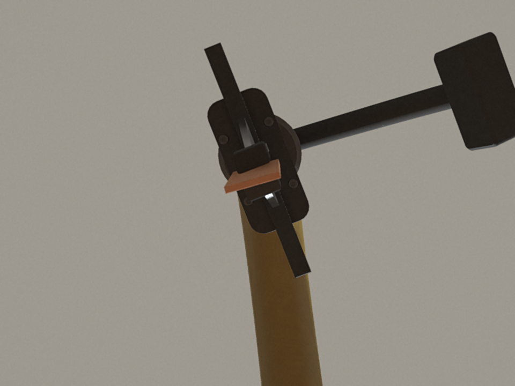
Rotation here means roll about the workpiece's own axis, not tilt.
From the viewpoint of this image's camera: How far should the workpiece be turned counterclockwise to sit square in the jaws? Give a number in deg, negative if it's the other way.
+5.4

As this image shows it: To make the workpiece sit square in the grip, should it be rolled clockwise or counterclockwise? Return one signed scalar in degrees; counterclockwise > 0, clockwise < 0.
+5.4

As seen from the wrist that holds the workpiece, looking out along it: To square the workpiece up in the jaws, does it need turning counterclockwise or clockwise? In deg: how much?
clockwise, 5.4°
